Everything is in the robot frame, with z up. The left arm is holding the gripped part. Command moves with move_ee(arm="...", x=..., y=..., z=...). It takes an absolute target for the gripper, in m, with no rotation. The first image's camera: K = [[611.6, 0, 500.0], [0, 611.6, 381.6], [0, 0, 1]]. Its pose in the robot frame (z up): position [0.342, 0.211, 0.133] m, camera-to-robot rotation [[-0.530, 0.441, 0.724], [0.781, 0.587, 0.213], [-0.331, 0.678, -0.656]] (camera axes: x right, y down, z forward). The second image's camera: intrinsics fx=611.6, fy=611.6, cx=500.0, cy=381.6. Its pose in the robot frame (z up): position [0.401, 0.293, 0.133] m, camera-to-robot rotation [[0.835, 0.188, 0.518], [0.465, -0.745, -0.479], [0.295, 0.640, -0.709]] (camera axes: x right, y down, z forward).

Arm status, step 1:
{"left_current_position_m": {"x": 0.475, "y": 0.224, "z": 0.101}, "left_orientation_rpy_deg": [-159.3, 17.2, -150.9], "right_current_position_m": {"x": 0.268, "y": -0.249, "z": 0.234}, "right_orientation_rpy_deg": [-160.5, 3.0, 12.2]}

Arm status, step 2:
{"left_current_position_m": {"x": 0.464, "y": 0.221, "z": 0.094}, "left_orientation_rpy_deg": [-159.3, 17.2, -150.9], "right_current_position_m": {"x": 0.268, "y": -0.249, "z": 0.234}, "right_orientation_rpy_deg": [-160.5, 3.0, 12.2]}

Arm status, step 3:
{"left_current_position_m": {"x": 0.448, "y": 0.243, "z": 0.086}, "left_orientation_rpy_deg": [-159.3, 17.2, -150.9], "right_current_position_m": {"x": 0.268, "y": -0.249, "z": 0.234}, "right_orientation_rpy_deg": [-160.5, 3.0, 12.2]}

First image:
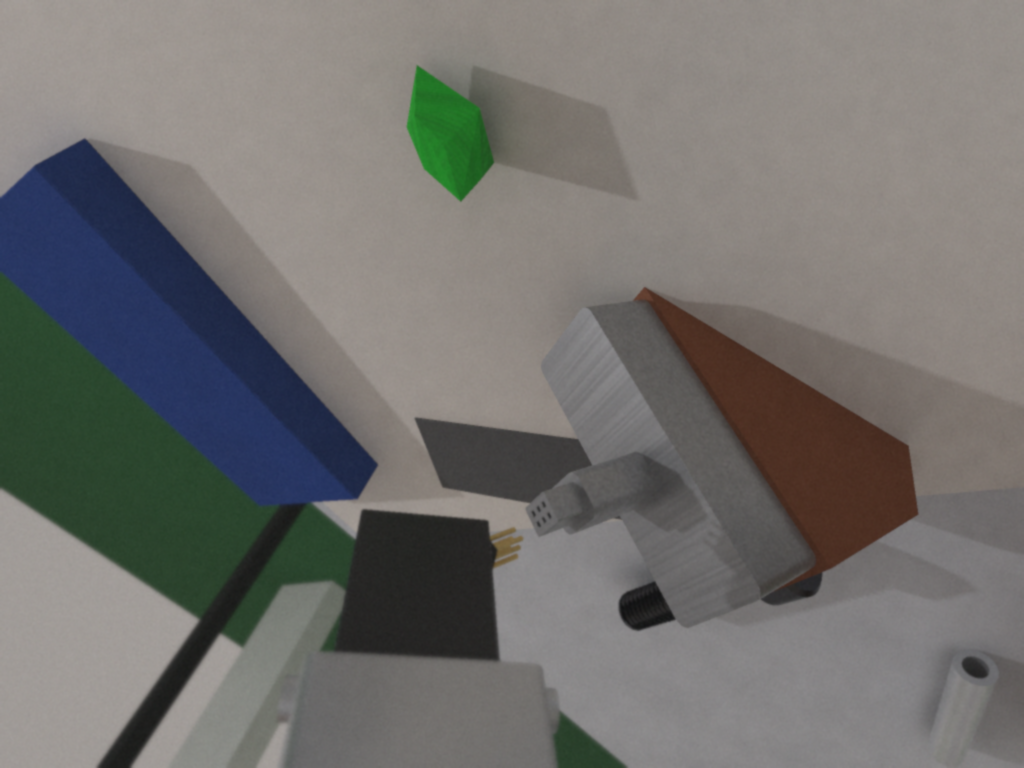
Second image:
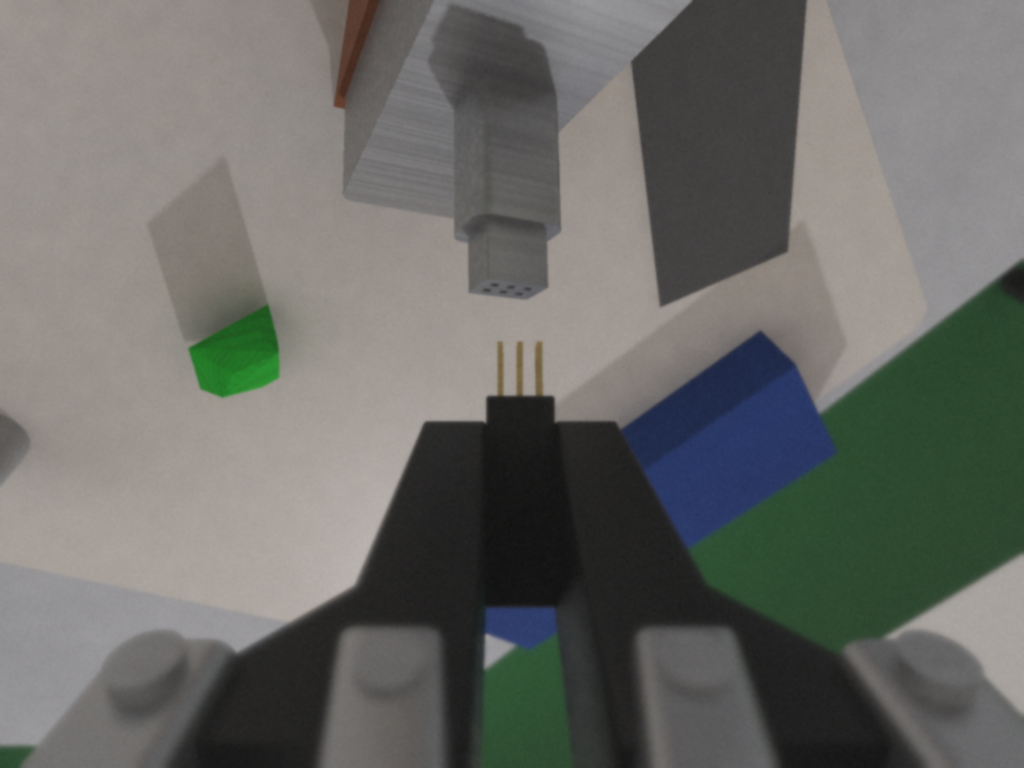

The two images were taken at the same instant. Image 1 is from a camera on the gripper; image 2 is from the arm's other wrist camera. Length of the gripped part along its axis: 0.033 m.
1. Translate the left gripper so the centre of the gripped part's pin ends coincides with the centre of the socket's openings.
move_ee(arm="left", x=0.448, y=0.246, z=0.077)
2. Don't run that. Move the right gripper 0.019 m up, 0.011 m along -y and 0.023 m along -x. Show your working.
Now at {"x": 0.268, "y": -0.249, "z": 0.234}
Move by {"x": -0.023, "y": -0.011, "z": 0.019}
x: 0.268 - 0.023 = 0.245
y: -0.249 - 0.011 = -0.260
z: 0.234 + 0.019 = 0.253
=> move_ee(arm="right", x=0.245, y=-0.260, z=0.253)
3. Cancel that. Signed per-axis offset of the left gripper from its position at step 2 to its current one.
{"x": -0.016, "y": 0.022, "z": -0.008}
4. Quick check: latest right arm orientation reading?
[-160.5, 3.0, 12.2]
